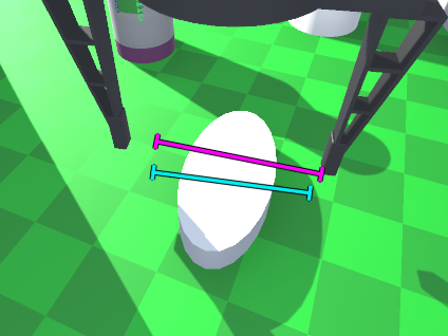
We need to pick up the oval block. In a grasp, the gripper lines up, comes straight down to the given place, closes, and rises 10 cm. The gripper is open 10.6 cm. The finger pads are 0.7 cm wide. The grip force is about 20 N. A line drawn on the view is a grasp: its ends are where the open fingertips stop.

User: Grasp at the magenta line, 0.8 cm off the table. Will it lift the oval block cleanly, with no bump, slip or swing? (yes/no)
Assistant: yes
